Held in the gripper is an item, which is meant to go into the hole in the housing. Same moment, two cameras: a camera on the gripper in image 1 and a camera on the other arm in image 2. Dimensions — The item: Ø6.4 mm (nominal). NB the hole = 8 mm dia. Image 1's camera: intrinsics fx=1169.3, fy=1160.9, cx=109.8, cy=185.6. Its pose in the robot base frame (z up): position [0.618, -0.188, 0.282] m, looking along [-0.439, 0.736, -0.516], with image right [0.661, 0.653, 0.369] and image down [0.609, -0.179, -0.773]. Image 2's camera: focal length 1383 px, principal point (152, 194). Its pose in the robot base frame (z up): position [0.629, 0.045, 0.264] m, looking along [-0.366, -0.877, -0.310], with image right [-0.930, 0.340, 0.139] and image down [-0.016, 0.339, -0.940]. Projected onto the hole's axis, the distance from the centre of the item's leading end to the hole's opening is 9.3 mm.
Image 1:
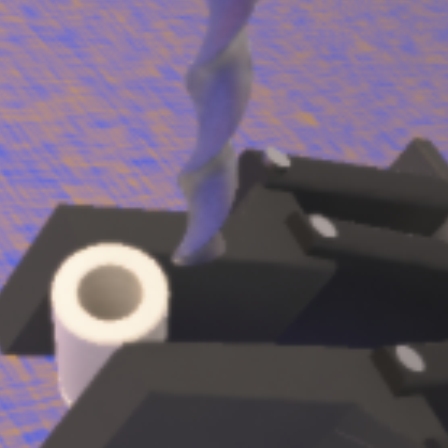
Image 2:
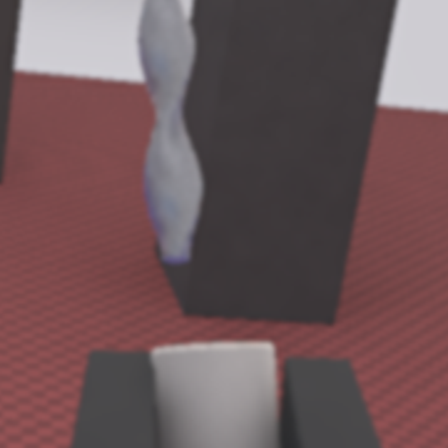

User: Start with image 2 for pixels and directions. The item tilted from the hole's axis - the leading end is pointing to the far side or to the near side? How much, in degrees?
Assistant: 0°
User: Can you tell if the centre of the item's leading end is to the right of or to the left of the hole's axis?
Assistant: left
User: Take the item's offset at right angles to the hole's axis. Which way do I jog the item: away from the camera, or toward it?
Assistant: away
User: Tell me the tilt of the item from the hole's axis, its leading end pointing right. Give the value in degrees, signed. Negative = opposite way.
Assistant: 0
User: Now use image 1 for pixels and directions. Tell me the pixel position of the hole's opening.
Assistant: (110, 291)
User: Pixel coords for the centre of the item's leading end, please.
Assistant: (198, 253)
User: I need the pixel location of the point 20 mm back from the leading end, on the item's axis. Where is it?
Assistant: (210, 146)
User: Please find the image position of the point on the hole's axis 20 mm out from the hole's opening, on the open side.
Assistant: (110, 195)
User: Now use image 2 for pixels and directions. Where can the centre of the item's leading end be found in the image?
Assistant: (176, 259)
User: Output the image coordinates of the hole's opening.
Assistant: (212, 347)
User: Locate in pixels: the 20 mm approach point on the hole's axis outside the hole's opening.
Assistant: (203, 176)
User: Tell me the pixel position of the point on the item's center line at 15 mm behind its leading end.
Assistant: (169, 125)
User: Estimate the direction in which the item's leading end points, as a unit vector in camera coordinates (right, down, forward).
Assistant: [0.05, 0.99, -0.16]
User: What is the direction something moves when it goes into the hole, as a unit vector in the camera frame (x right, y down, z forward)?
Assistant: [0.05, 0.99, -0.16]
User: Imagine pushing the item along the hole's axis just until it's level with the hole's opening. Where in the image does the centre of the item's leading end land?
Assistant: (180, 344)
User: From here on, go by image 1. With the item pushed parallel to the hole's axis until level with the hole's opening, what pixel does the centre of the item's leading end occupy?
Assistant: (193, 294)
